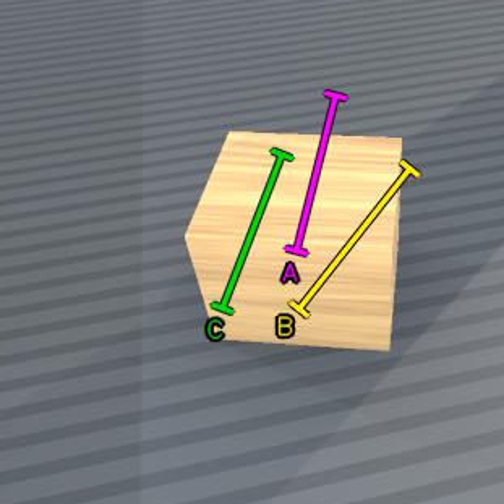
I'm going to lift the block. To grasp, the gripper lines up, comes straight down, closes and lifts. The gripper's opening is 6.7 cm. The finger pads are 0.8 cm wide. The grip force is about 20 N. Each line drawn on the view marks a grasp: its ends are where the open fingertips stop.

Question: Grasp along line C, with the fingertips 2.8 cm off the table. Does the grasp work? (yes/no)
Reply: yes
